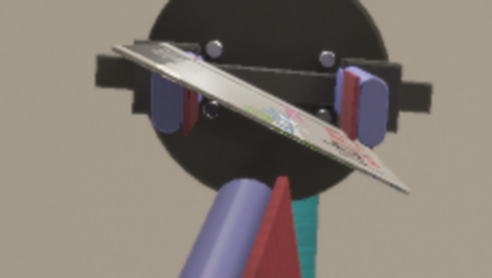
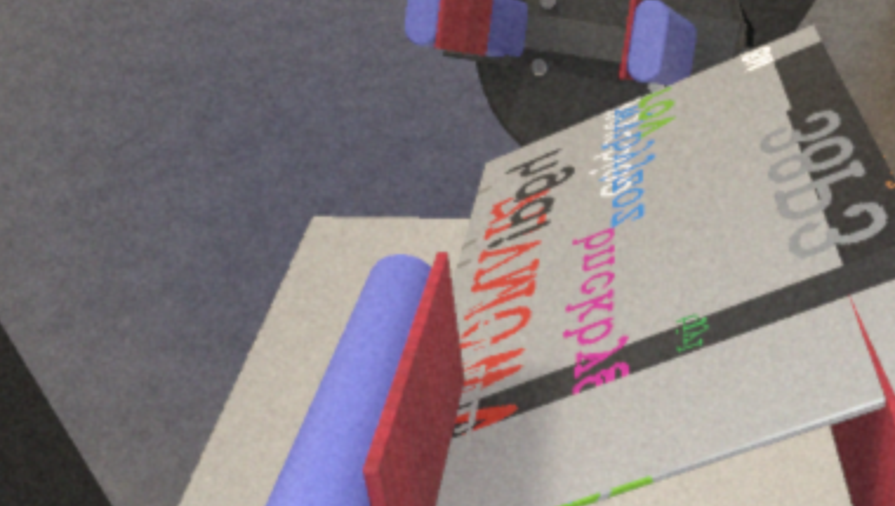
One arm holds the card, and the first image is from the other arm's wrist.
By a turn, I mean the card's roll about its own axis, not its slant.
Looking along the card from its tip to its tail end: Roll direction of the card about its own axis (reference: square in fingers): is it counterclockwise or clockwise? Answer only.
clockwise
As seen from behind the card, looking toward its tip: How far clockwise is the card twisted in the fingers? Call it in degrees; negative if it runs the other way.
-22
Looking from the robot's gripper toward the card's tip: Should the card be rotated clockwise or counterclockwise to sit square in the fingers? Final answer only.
clockwise
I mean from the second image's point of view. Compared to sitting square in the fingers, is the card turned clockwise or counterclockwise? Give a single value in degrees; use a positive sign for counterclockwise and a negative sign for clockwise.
+22
